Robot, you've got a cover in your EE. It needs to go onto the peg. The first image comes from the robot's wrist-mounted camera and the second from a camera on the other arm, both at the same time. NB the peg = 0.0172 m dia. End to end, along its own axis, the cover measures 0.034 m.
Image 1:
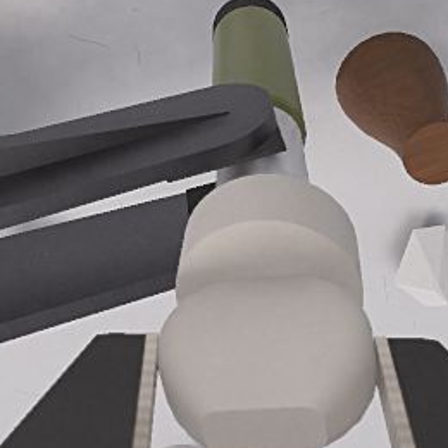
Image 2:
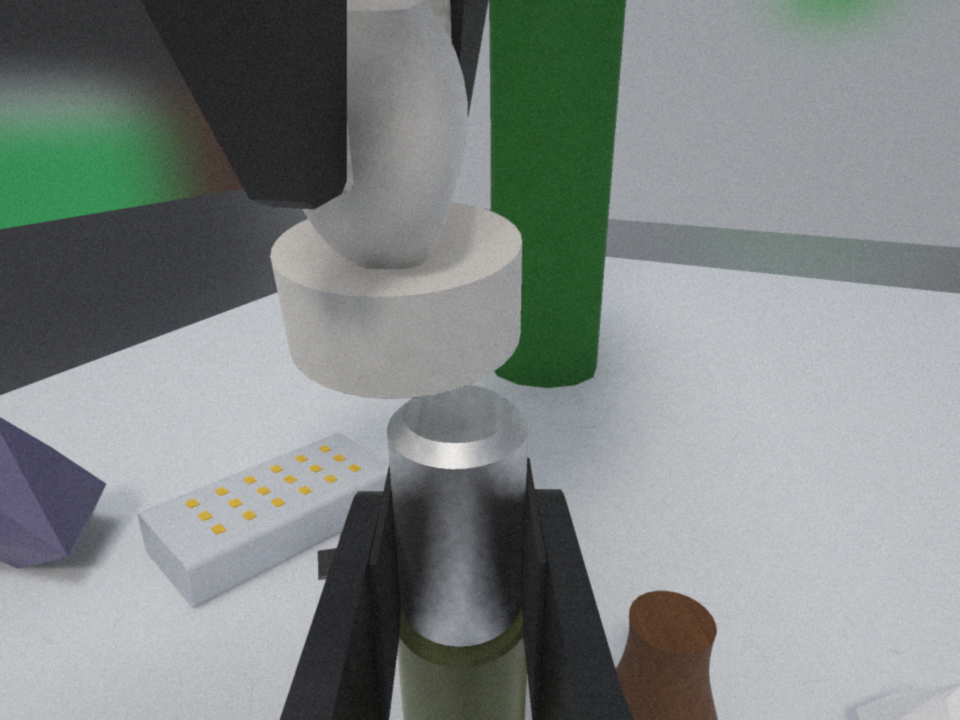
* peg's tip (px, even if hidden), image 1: (267, 236)
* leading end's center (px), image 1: (270, 245)

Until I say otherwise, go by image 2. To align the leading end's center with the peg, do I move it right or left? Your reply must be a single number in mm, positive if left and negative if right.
-5.6

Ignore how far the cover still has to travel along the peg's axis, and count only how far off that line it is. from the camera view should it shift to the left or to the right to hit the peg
to the right

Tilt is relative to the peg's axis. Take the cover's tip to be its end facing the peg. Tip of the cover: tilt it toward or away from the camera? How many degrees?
Toward, 4°
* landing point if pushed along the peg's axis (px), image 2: (410, 406)
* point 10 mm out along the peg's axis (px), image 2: (455, 337)

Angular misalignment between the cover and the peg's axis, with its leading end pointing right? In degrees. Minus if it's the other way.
+1
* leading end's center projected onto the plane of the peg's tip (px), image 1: (266, 207)
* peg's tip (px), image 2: (457, 411)
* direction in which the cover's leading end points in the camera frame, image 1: [0.10, -0.42, 0.90]
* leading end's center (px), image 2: (406, 334)
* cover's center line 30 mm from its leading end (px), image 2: (381, 48)

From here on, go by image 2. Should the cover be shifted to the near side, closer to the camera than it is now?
Yes

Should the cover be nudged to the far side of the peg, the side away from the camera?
No
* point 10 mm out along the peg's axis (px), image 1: (270, 276)

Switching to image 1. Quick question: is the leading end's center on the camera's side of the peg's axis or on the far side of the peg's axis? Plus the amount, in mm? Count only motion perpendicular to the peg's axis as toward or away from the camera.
camera's side, 5.8 mm

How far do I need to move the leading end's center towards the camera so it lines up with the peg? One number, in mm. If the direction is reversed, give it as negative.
-5.8
